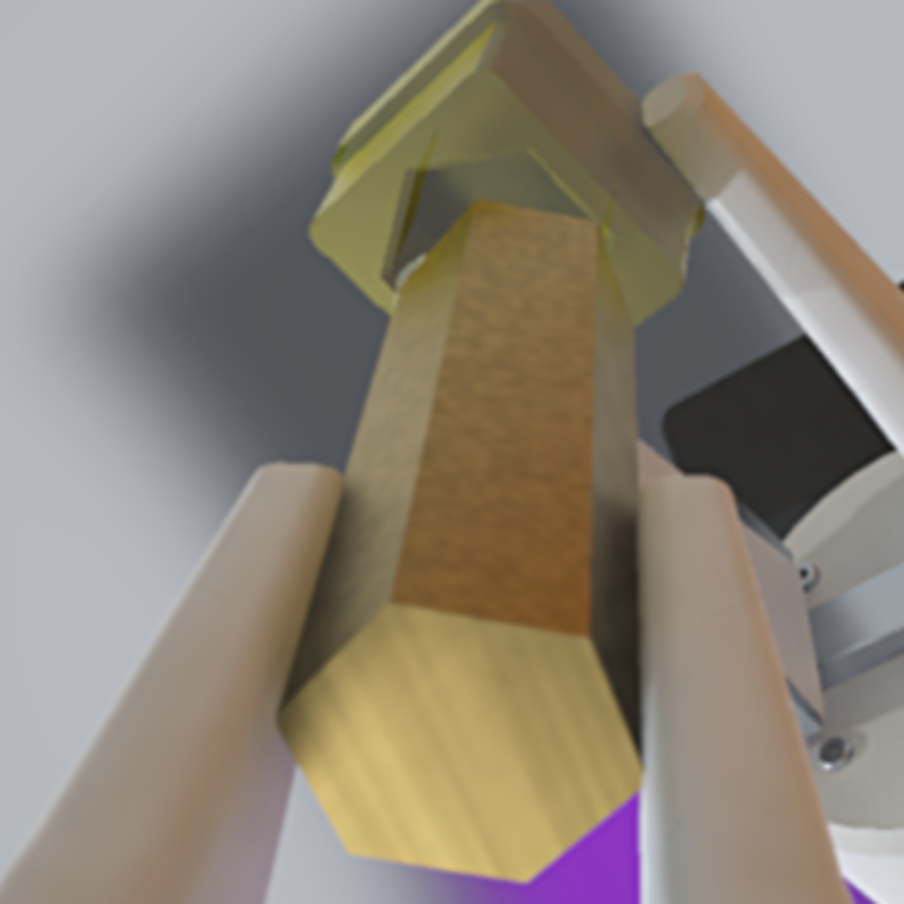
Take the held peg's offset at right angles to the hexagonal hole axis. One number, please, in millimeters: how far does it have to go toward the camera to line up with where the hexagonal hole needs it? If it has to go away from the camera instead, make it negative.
-2.6 mm

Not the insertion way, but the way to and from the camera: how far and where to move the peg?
2.6 mm farther from the camera

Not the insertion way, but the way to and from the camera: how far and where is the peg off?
2.6 mm too close to the camera

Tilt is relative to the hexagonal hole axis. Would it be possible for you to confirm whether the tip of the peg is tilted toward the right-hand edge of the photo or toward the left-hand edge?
It is tilted toward the left-hand edge.

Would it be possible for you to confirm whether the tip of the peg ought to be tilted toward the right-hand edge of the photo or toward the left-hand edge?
It ought to be tilted toward the right-hand edge.

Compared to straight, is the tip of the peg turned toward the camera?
No

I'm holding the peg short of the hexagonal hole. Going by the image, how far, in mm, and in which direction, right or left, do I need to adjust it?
3.5 mm, left

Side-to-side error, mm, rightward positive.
3.5 mm

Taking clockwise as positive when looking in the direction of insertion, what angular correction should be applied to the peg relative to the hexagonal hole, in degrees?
-24°

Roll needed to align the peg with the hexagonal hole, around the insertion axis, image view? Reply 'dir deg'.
ccw 24

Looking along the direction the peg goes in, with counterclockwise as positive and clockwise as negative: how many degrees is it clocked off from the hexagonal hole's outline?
-24°
